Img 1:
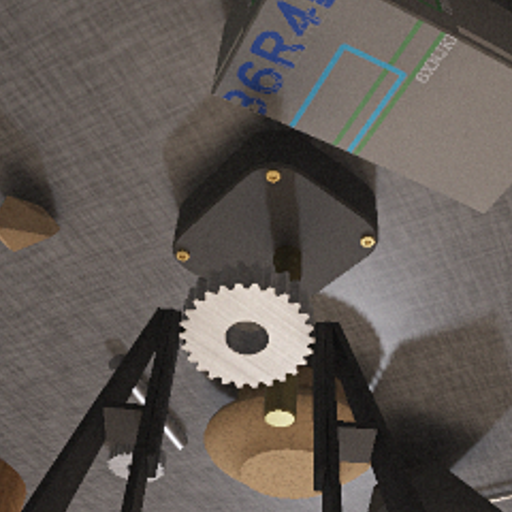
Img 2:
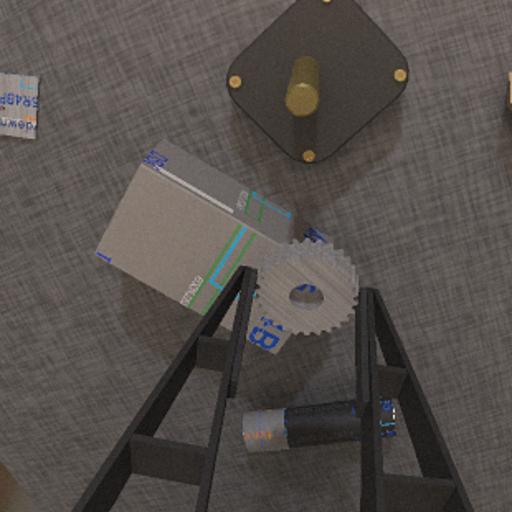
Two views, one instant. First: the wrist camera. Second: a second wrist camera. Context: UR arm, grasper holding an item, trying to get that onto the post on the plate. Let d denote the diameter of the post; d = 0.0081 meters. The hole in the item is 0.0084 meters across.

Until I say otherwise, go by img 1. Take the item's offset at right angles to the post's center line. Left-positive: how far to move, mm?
-8.2 mm
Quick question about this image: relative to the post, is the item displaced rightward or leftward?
It's displaced leftward.
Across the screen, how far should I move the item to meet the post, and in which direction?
8.2 mm to the right
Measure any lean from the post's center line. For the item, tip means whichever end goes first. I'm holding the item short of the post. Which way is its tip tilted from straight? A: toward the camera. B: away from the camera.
B
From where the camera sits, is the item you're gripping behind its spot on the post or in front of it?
In front
